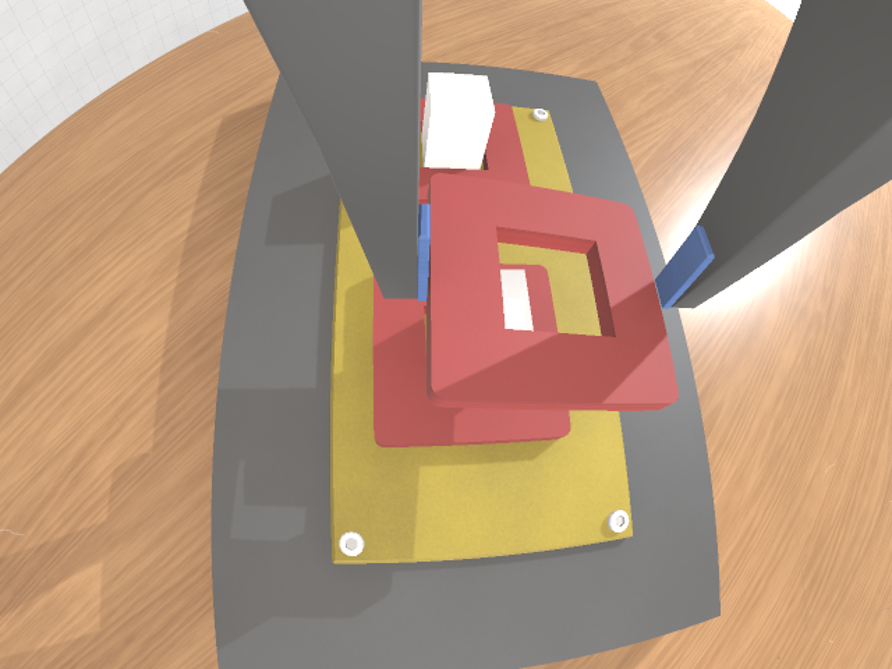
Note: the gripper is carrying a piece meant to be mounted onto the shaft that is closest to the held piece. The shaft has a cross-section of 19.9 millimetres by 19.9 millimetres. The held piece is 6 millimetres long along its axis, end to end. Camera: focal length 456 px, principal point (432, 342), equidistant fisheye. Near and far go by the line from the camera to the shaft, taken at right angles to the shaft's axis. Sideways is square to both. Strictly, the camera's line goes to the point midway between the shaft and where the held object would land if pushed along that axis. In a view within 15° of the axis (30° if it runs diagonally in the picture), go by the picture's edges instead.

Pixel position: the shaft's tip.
(488, 306)
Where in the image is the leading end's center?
(546, 293)
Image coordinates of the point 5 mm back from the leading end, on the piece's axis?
(554, 281)
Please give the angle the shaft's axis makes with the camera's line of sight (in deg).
28.6°
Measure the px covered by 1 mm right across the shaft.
4.4
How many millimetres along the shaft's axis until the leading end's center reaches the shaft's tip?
6.6 mm
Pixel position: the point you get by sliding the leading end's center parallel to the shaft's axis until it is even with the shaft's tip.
(537, 306)
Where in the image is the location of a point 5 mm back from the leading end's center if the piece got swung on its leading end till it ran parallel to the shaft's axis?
(553, 282)
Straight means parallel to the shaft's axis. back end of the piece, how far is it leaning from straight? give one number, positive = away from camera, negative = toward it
+4.3°
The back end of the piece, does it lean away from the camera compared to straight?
Yes
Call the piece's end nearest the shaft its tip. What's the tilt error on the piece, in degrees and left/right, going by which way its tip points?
2.0° left
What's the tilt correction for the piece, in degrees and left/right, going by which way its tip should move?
2.0° right
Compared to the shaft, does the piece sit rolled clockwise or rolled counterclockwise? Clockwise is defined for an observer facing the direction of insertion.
clockwise
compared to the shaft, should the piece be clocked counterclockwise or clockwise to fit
counterclockwise
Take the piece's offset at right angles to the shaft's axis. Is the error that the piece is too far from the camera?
Yes
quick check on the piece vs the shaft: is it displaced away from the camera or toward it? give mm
away from the camera, 6.8 mm
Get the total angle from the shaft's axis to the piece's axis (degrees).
4.8°
